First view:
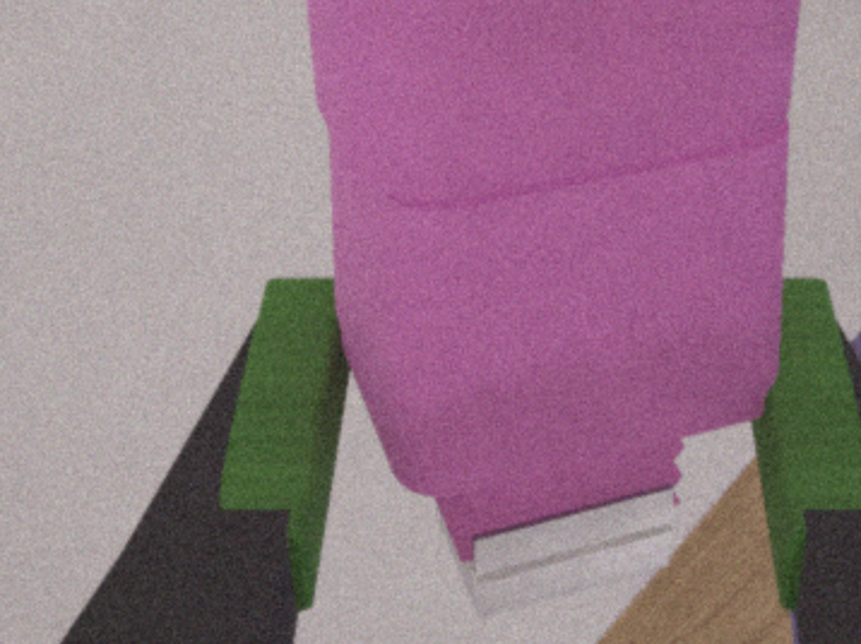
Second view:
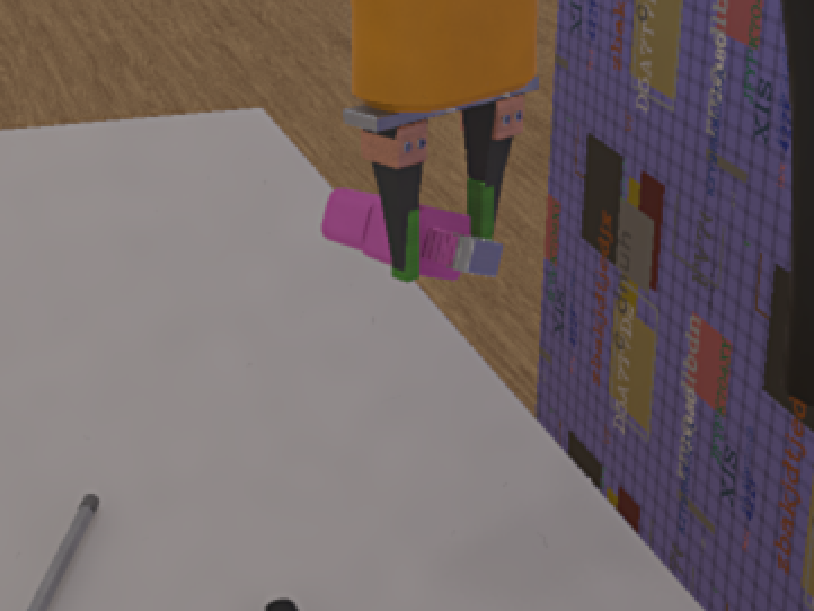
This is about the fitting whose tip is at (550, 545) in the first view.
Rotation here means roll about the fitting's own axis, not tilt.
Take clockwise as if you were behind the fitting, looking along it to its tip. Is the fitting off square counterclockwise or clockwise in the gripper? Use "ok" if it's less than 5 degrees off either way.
Counterclockwise

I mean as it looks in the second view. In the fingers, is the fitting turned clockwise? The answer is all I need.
Yes

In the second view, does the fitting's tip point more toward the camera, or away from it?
Toward
